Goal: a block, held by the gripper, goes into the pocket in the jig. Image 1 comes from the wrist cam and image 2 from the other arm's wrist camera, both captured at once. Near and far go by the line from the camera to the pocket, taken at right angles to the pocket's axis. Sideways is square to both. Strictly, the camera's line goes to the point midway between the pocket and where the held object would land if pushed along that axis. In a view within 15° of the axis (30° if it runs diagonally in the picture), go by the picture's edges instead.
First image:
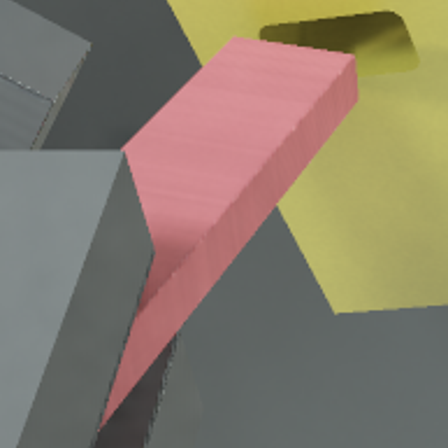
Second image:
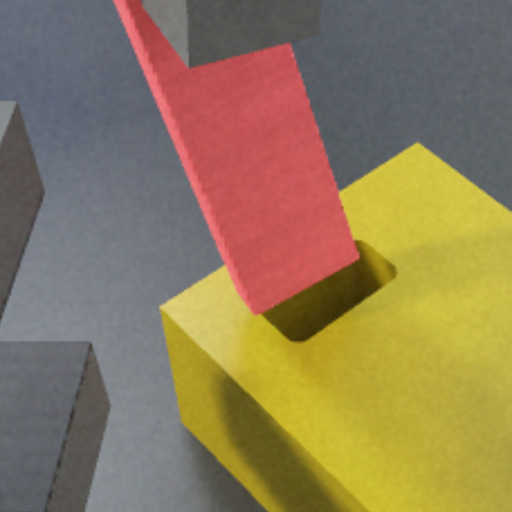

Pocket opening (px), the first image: (339, 48)
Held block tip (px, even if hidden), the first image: (296, 67)
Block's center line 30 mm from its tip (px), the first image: (177, 202)
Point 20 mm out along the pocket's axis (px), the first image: (298, 160)
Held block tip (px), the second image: (298, 276)
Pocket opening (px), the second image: (328, 289)
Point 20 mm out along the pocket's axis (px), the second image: (324, 188)
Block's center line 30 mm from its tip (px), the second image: (233, 100)
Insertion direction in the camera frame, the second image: [-0.05, 0.71, 0.70]
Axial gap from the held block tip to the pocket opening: 4.7 mm
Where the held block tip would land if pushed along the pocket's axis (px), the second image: (300, 298)
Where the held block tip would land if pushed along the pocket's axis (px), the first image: (306, 42)

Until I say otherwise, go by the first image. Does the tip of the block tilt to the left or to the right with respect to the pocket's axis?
Right

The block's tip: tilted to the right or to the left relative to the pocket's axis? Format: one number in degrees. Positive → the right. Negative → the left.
12

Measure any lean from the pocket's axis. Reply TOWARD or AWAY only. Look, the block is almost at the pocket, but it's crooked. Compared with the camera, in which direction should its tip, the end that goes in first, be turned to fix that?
TOWARD

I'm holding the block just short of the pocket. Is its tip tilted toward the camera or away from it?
Away from the camera.

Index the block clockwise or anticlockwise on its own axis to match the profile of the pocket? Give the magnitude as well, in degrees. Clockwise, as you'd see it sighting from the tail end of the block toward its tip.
Anticlockwise, 13°

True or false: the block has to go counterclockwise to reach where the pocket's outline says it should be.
True.

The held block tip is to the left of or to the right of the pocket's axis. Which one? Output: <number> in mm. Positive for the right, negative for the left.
-4.0

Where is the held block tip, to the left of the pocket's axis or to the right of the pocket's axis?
Left

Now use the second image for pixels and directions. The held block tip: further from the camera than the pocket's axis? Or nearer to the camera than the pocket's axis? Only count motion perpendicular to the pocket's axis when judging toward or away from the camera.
Nearer

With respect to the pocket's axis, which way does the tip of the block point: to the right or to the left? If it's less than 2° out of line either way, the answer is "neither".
Right

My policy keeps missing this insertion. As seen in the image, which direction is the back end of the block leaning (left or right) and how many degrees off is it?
Left, 12 degrees
